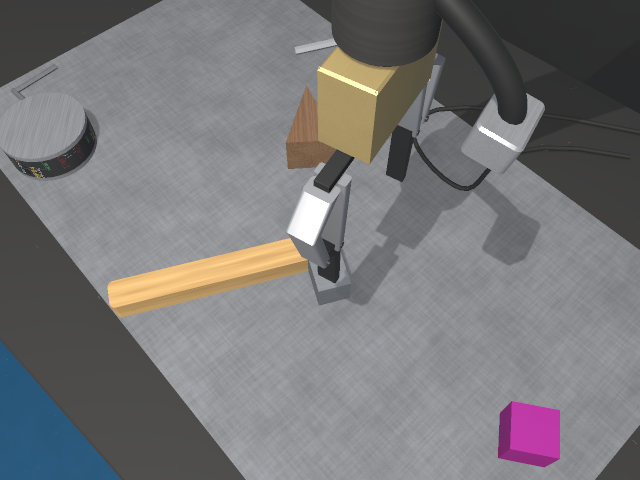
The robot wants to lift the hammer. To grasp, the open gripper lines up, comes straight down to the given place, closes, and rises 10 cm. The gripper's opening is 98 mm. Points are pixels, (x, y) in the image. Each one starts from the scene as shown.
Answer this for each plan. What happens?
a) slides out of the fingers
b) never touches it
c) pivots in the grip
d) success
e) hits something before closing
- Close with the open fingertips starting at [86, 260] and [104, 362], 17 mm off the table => b
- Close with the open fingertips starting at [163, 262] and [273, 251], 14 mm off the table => e
